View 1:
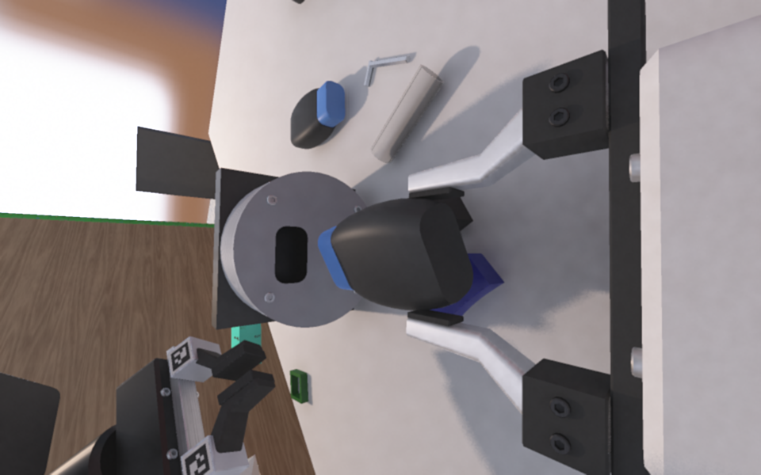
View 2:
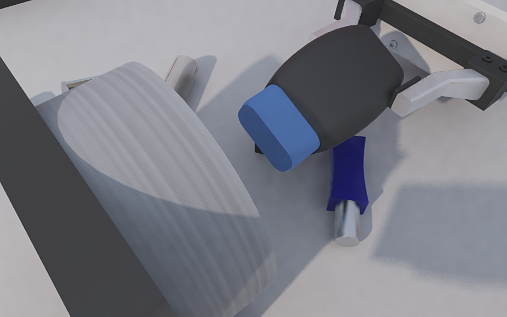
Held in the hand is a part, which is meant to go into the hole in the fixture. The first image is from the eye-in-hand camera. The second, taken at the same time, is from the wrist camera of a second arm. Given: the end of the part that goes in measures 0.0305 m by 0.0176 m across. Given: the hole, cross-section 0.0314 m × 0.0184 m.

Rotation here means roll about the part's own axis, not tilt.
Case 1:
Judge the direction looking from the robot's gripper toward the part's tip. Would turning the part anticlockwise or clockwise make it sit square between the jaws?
Clockwise

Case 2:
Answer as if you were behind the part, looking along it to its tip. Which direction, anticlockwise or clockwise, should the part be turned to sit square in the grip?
Clockwise

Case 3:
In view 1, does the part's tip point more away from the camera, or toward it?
Away

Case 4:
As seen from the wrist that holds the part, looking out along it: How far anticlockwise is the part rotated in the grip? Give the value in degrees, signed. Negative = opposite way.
26
